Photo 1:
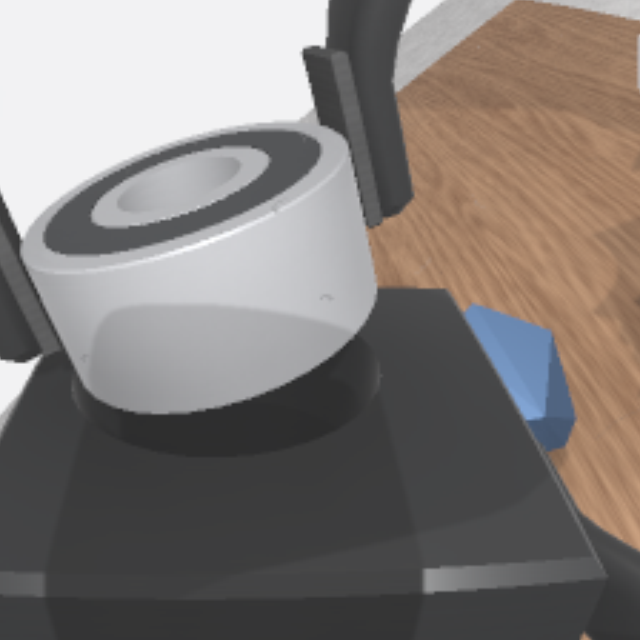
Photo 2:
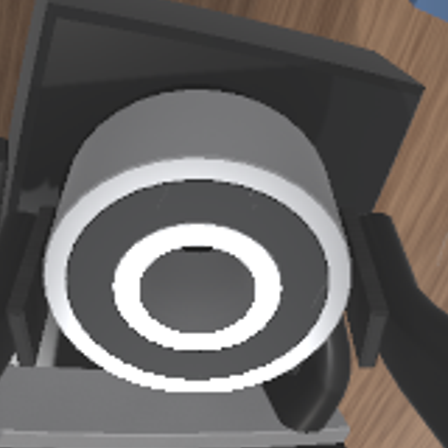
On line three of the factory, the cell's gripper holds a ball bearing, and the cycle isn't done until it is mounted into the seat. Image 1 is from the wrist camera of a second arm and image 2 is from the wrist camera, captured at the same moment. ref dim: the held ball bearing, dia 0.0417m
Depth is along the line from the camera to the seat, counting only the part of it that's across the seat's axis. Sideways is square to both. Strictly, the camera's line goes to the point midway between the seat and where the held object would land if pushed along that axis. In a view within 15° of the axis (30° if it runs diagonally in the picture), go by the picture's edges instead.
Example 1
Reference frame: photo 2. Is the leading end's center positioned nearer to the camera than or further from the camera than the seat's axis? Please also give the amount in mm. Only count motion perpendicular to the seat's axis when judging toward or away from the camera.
nearer, 2 mm
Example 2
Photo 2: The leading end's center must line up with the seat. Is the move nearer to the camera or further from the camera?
further
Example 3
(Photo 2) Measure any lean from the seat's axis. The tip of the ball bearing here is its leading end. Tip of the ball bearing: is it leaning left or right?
Right.
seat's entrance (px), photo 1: (225, 364)
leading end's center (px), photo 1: (222, 310)
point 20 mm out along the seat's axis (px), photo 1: (219, 223)
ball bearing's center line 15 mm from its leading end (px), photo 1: (188, 211)
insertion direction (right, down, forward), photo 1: [0.01, 0.83, 0.55]
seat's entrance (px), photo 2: (184, 202)
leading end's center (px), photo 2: (197, 212)
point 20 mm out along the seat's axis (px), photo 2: (218, 273)
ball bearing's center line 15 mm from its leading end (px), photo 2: (197, 273)
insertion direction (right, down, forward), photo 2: [-0.26, -0.50, 0.83]
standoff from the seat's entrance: 7 mm
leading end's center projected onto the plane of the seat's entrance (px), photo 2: (186, 190)
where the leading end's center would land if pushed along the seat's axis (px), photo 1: (224, 356)
